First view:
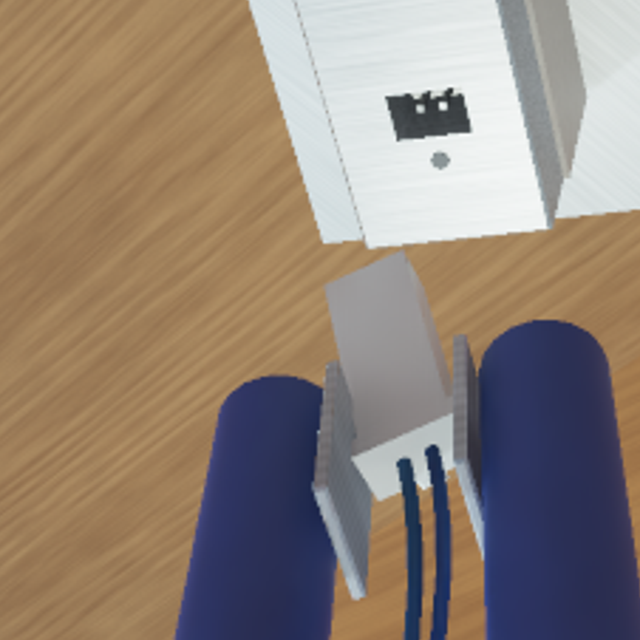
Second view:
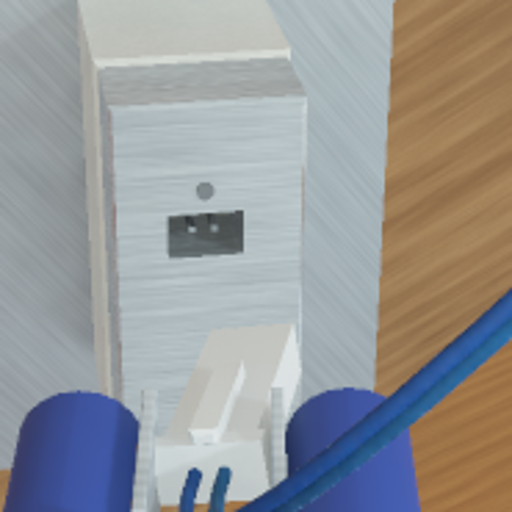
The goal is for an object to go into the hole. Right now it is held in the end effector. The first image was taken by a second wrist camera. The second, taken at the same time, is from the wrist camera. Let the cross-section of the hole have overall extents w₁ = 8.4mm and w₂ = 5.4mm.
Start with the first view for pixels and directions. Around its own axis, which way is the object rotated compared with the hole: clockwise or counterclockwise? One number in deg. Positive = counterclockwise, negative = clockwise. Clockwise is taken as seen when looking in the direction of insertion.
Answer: 10
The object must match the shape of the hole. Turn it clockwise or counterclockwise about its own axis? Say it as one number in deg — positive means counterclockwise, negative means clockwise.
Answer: -10
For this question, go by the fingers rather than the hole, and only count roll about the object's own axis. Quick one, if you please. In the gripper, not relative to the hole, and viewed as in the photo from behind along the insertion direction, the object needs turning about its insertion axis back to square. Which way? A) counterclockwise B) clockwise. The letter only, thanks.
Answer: B
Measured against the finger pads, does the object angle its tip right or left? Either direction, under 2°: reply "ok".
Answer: left
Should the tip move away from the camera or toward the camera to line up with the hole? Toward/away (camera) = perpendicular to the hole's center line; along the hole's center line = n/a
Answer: toward
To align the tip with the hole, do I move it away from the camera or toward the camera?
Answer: toward
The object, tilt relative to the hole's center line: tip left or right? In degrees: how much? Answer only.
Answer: left, 20°
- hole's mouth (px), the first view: (429, 114)
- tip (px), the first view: (373, 284)
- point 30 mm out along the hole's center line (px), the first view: (371, 269)
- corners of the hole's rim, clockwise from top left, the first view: (384, 96), (461, 86), (473, 132), (397, 141)
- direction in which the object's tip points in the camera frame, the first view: [-0.20, -0.56, 0.80]
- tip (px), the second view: (256, 348)
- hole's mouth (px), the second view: (205, 234)
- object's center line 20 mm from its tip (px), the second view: (219, 449)
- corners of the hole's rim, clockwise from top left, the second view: (167, 216), (243, 210), (243, 253), (168, 259)
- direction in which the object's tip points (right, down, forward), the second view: [0.14, -0.40, 0.91]
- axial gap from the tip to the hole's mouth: 28 mm
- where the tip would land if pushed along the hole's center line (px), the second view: (212, 212)
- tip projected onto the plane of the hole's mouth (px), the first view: (428, 137)
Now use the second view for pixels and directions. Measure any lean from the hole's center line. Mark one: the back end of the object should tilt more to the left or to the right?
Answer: right
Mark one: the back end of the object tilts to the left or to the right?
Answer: left
